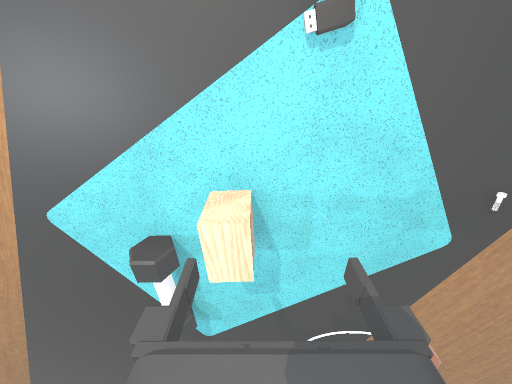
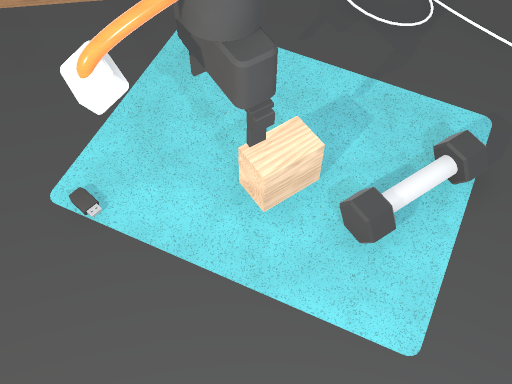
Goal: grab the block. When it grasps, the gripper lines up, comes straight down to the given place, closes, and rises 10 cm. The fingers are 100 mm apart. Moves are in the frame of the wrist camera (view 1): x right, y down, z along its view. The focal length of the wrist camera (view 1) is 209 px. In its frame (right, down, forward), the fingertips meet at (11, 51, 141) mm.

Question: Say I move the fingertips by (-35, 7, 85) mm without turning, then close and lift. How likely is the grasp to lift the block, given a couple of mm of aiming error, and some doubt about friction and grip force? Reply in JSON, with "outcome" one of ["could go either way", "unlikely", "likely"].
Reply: {"outcome": "likely"}

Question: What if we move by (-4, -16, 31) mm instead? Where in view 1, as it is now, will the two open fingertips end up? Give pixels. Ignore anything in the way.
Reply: (204, 235) and (325, 234)

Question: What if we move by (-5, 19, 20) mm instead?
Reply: (198, 283) and (328, 283)

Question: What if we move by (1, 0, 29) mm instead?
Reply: (209, 255) and (332, 254)

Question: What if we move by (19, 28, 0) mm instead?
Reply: (226, 309) and (374, 308)

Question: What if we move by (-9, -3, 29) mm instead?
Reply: (197, 251) and (319, 250)

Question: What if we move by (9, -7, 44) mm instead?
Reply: (221, 242) and (334, 242)

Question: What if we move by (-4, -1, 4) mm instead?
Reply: (194, 264) and (337, 263)

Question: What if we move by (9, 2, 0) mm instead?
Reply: (210, 270) and (358, 270)
